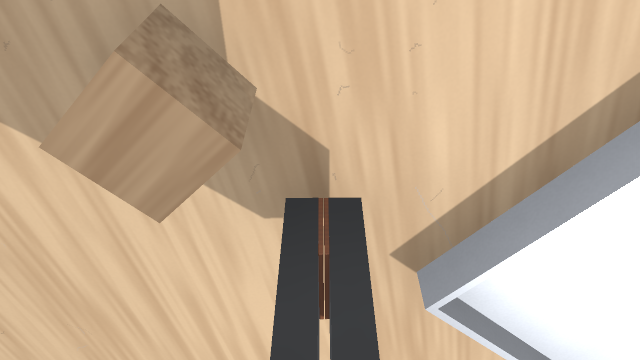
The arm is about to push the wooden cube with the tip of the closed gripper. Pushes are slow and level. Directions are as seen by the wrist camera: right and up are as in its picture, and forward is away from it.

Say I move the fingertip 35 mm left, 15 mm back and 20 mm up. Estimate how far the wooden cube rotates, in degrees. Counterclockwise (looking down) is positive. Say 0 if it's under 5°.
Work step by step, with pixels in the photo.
The push goes from (323, 231) to (155, 141).
In the photo, it goes mostly left.
The center of mass is at (160, 114). Projected to the push's height, it's at (163, 109).
The push's line passes below the center of mass.
Pushing left, below the center of mass, turns it clockwise.
Answer: -44

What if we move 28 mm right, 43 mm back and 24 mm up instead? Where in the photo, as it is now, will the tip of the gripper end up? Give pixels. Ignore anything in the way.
(524, 99)
